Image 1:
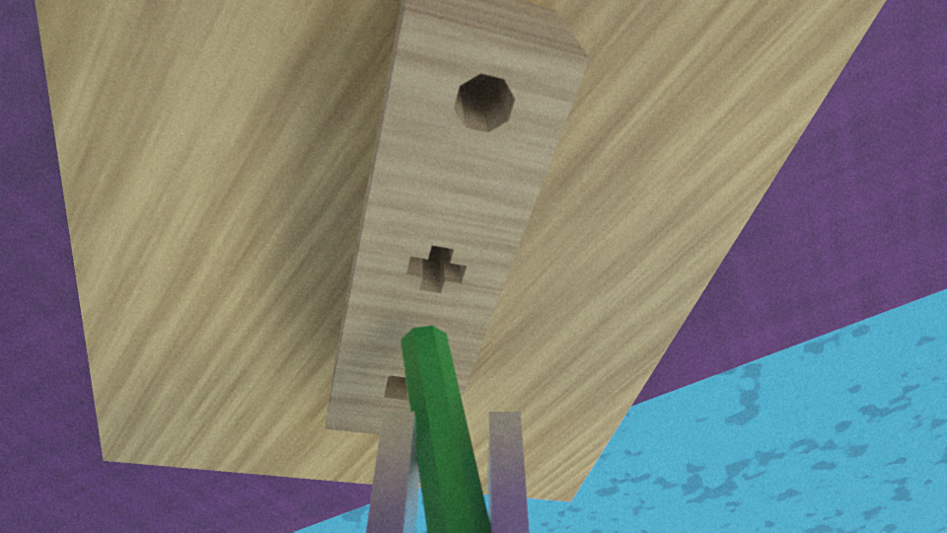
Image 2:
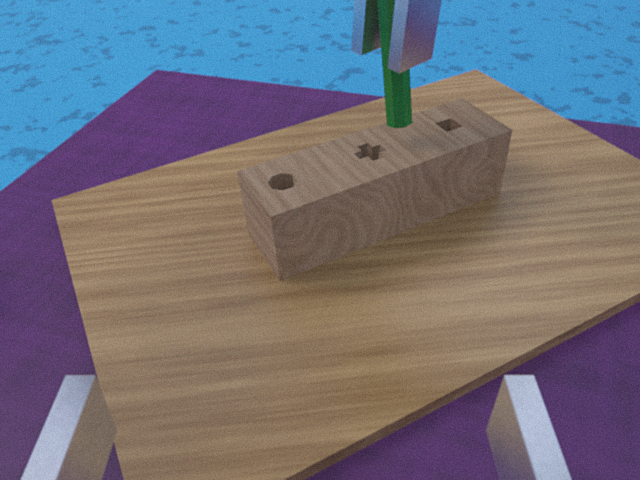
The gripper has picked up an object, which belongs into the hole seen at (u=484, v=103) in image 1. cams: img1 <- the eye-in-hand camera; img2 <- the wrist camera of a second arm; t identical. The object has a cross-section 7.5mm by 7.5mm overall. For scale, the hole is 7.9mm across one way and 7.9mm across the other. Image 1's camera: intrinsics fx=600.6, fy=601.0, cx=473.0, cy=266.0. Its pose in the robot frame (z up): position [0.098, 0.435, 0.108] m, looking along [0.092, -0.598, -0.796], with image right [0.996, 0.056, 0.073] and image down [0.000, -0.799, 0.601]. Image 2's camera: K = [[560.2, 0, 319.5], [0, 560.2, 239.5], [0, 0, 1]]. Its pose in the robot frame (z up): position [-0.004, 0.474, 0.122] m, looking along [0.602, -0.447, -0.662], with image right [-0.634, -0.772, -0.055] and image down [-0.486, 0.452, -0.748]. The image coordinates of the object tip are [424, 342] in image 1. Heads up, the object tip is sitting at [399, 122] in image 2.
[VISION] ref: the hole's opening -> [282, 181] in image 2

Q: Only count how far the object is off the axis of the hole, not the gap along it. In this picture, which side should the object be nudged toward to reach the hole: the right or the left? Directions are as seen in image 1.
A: It should be nudged toward the right.
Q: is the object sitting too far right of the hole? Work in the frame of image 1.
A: no
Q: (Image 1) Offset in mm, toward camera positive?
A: -38 mm
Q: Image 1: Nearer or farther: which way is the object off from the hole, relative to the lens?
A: Farther
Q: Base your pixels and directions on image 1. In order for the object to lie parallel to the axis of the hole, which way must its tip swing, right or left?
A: Right
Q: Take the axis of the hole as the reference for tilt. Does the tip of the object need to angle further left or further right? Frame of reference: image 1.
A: Further right
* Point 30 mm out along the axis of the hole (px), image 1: [511, 223]
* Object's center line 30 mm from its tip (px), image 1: [454, 506]
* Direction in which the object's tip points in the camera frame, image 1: [-0.19, -0.59, 0.79]
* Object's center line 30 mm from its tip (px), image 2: [393, 19]
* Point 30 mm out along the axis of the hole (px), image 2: [270, 83]
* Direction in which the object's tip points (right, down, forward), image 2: [0.14, 0.79, 0.59]
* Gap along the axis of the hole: 7 mm
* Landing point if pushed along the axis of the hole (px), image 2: [398, 141]
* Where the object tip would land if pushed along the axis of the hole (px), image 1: [423, 315]
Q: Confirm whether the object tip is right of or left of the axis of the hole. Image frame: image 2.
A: Right
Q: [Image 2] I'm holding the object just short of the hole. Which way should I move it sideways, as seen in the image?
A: Left.
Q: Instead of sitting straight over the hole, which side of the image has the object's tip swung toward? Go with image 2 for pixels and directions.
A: Right
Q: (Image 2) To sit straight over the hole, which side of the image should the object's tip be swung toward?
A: Left
